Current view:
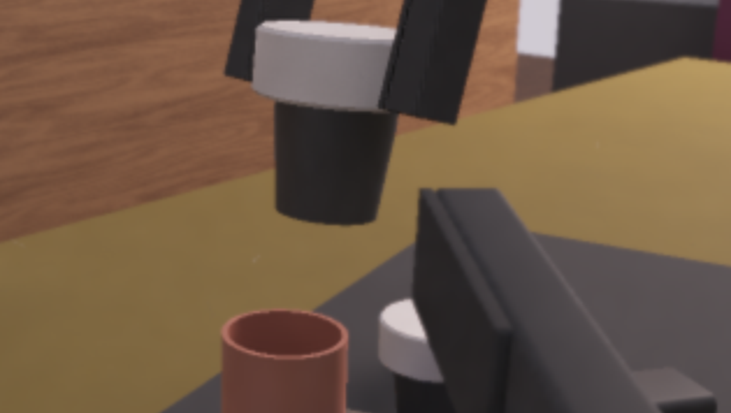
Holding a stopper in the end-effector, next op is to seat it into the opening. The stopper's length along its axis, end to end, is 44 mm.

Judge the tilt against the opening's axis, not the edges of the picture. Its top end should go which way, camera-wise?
Toward the camera.
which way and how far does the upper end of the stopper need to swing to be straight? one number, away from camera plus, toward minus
-4°
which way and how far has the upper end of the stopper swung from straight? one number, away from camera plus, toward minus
+4°
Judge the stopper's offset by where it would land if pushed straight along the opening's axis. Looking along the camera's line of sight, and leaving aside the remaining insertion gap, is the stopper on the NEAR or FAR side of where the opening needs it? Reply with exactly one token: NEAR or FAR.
NEAR
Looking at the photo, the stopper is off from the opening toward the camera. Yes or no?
Yes
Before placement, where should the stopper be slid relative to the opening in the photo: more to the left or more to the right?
It should be slid more to the left.
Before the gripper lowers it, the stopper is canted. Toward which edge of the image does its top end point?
Right
